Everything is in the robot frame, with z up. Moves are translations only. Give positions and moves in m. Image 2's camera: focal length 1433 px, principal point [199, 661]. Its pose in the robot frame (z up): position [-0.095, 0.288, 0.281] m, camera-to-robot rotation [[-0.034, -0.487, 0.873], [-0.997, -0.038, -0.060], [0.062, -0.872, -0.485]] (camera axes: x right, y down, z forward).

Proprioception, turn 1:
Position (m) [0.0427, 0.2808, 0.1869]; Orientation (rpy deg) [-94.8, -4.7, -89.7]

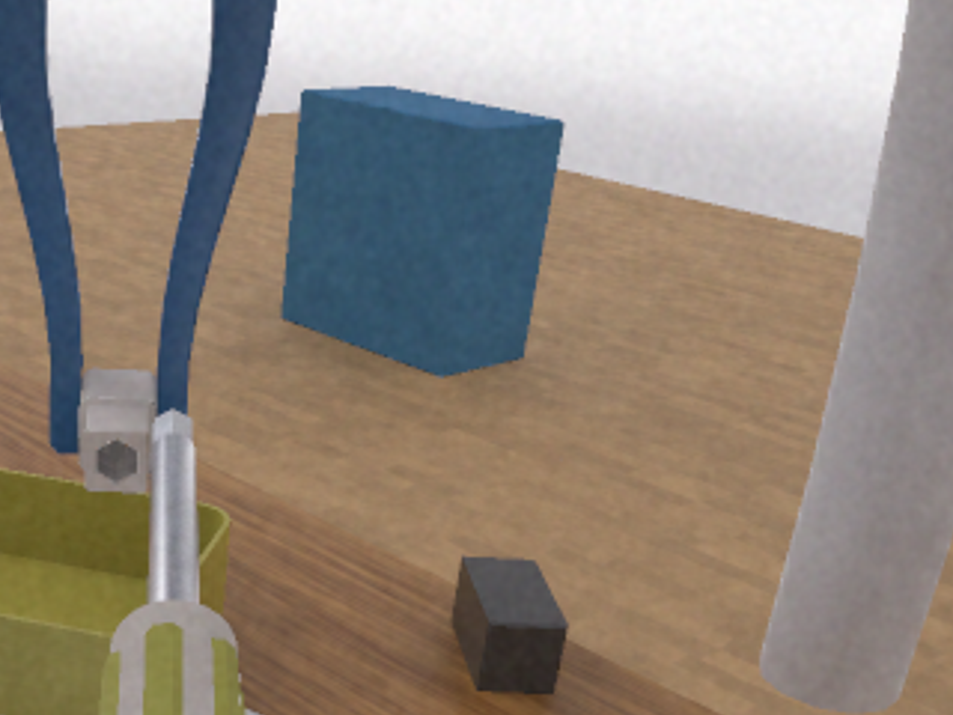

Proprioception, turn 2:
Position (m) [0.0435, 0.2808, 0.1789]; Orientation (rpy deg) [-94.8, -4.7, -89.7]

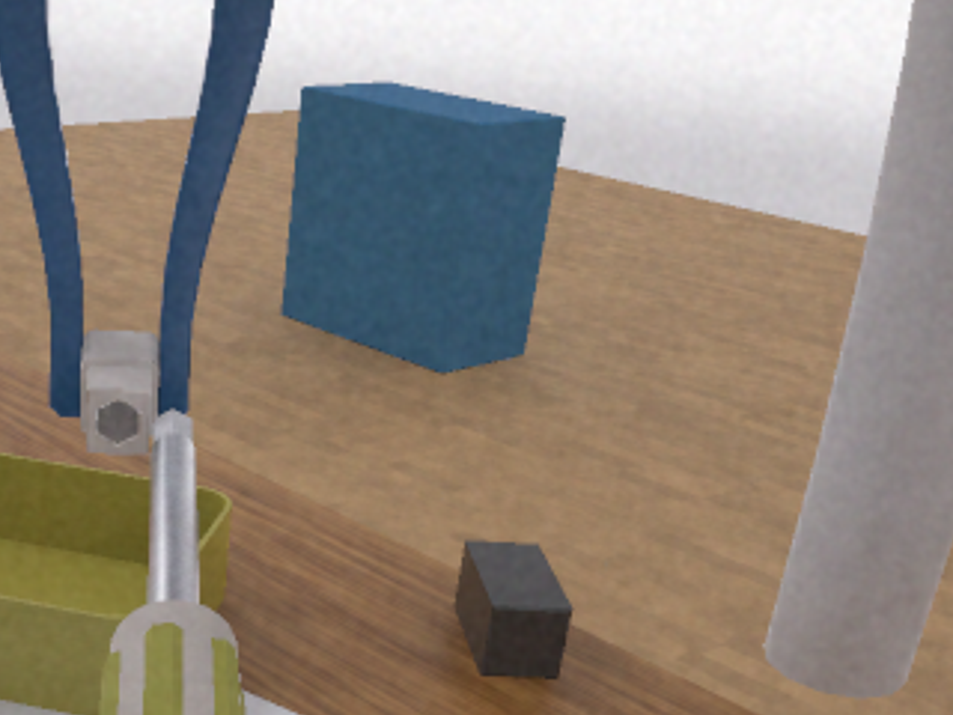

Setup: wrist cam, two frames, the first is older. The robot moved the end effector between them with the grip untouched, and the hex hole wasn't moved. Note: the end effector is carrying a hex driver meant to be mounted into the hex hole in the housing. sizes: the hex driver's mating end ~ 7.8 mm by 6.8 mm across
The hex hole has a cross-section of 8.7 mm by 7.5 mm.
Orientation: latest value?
[-94.8, -4.7, -89.7]
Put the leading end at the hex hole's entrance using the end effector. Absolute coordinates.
[0.0454, 0.2908, 0.1785]
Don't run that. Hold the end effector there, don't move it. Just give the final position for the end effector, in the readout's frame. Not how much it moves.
[0.0435, 0.2808, 0.1789]
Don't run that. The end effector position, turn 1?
[0.0427, 0.2808, 0.1869]
